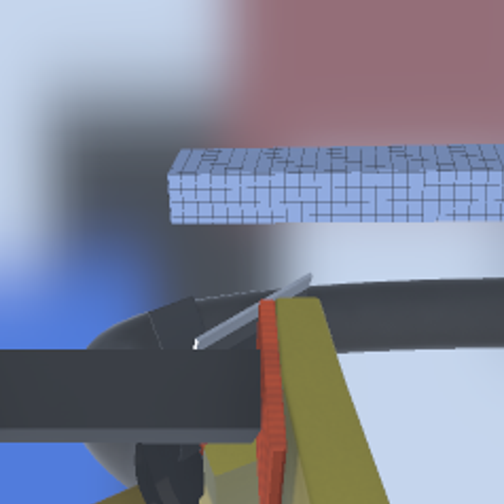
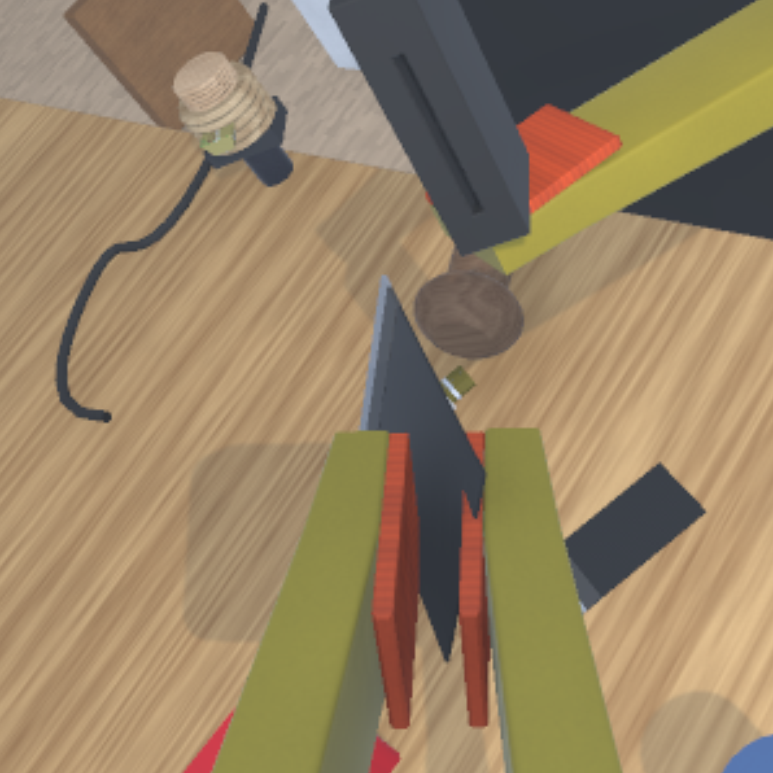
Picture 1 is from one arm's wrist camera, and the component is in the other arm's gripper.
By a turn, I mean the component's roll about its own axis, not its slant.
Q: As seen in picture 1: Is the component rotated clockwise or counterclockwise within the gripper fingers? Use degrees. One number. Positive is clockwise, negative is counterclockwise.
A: -12
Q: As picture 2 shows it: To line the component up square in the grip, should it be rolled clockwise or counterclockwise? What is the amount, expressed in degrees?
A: 12 deg counterclockwise
